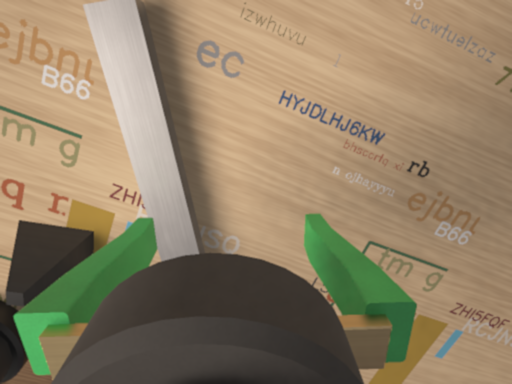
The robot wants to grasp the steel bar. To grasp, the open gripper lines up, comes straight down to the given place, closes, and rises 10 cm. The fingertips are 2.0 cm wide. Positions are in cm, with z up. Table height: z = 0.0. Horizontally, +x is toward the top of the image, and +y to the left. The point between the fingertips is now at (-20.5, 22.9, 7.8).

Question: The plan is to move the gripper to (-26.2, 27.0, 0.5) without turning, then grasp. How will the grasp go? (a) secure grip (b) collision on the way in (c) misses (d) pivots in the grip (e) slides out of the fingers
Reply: d

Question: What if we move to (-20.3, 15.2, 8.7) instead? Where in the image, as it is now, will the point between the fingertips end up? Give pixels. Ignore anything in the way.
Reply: (378, 236)

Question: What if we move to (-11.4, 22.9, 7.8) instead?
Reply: (224, 47)

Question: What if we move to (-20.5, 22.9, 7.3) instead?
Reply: (230, 228)

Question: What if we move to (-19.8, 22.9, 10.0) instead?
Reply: (227, 242)

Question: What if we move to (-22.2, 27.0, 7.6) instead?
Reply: (156, 259)

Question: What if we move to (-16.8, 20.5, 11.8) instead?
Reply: (283, 196)

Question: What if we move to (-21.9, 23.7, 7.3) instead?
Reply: (216, 250)
